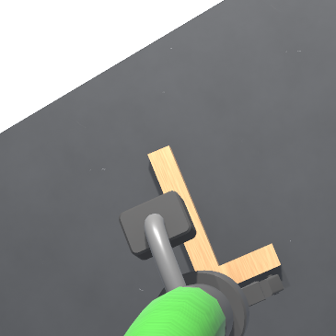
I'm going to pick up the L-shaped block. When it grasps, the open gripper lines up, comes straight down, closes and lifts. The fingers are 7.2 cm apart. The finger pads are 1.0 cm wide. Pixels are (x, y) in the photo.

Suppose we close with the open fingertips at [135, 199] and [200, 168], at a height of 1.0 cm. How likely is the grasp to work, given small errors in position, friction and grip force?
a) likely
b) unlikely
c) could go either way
a
